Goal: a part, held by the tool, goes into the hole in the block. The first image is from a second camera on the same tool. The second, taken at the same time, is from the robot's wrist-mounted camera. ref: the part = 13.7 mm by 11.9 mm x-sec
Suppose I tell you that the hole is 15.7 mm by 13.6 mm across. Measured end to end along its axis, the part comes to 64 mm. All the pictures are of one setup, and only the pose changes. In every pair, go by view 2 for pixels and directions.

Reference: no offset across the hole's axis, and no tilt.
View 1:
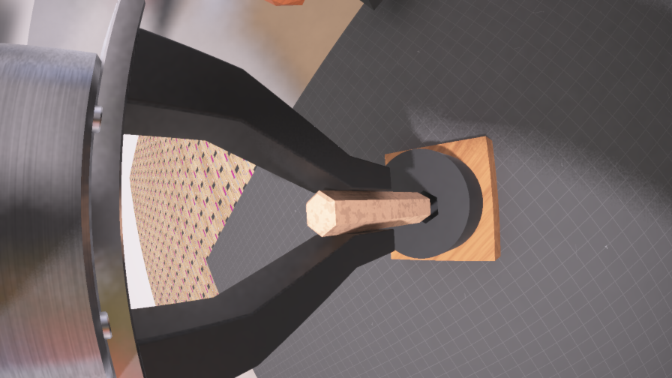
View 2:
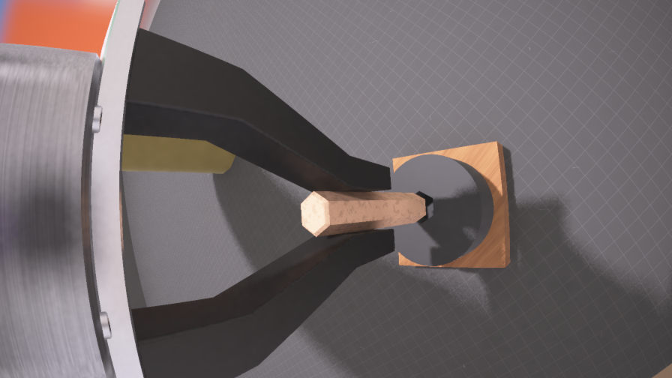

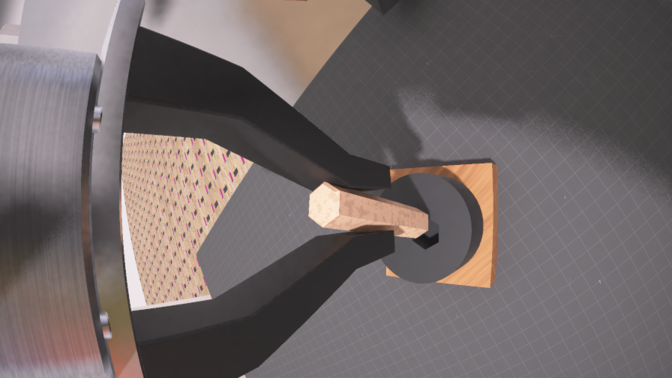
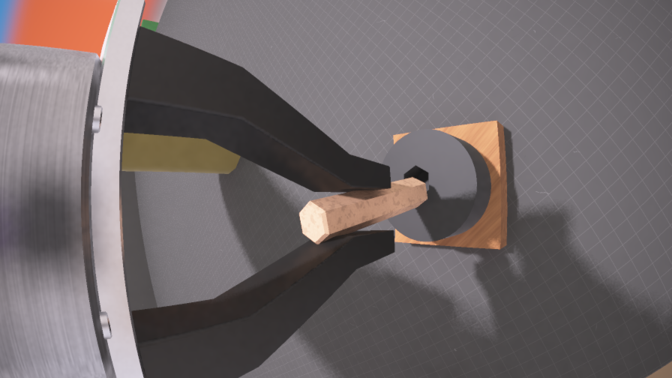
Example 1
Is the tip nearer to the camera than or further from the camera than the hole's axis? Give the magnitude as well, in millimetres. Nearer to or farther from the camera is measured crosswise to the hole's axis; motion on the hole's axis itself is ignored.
nearer, 2.7 mm

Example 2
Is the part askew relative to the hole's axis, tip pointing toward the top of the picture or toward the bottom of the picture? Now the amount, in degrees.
up, 9°

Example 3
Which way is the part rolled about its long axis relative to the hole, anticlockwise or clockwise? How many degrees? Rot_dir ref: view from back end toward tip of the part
anticlockwise, 4°

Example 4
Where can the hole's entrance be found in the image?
[416, 181]

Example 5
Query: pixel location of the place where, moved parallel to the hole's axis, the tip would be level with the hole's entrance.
[420, 192]

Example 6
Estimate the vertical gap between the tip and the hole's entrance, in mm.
4.3 mm

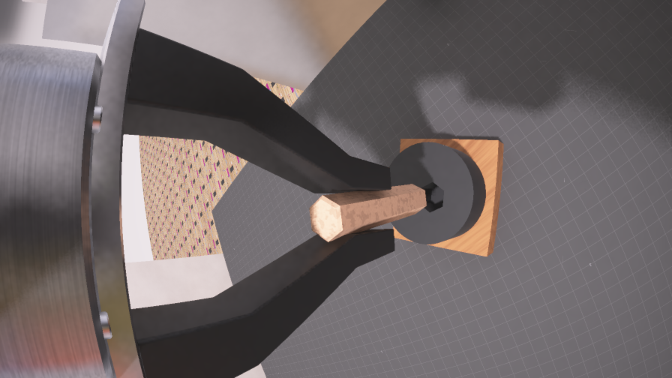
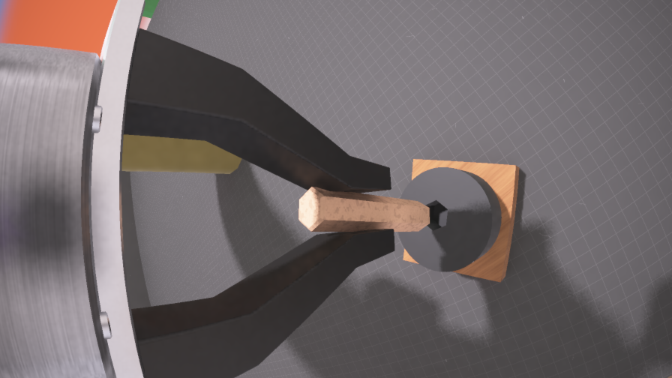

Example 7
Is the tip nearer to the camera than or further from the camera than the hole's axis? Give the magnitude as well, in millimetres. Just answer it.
nearer, 0.1 mm

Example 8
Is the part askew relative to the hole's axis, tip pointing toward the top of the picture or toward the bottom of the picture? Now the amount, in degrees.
down, 5°

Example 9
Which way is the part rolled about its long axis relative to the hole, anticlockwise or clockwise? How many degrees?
anticlockwise, 11°

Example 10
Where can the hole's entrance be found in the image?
[434, 215]

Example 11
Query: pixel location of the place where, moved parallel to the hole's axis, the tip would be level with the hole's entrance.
[434, 214]

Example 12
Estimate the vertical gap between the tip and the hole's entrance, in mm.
17.8 mm

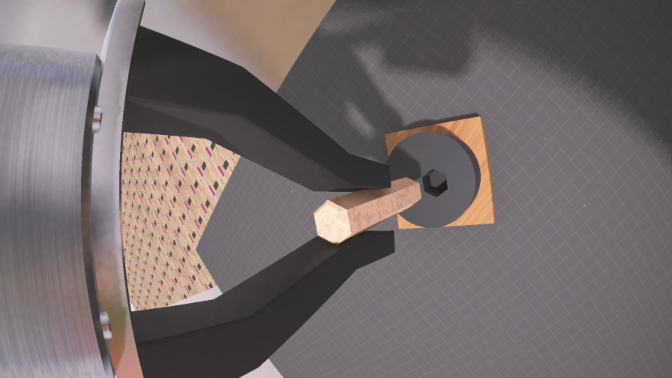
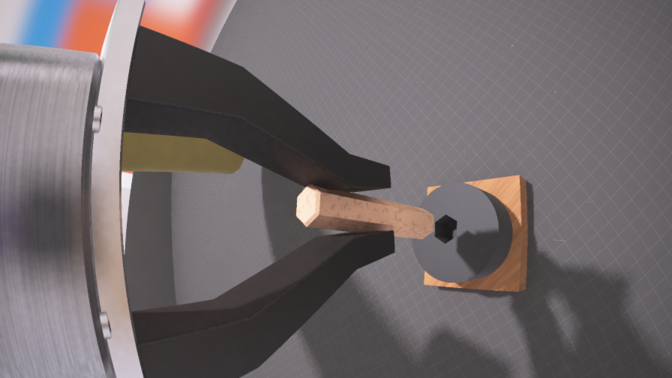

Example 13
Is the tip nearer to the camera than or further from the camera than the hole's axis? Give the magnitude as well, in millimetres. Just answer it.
nearer, 4.6 mm

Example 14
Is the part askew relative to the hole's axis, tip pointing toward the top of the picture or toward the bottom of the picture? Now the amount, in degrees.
0°

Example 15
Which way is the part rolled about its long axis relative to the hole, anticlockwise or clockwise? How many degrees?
anticlockwise, 1°

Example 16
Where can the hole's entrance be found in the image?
[445, 229]

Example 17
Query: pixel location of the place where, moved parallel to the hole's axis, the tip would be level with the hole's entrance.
[453, 228]

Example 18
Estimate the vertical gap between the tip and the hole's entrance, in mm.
28.0 mm
